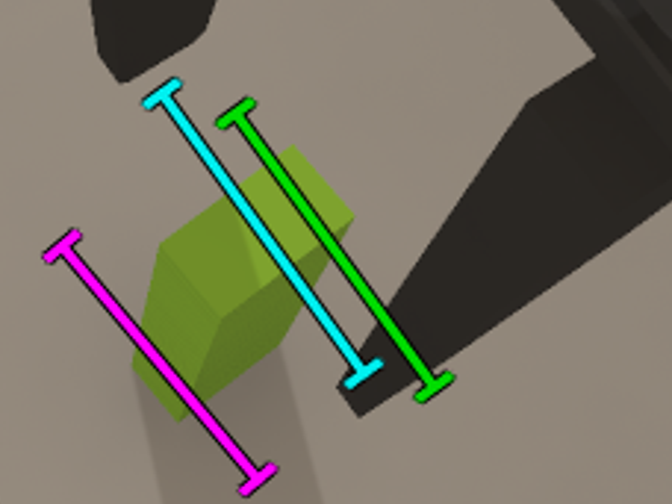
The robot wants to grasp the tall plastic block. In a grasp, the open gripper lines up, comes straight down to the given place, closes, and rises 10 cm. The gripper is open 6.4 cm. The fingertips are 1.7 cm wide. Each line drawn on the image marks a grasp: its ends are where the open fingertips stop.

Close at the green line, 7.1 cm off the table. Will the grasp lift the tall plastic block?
Yes
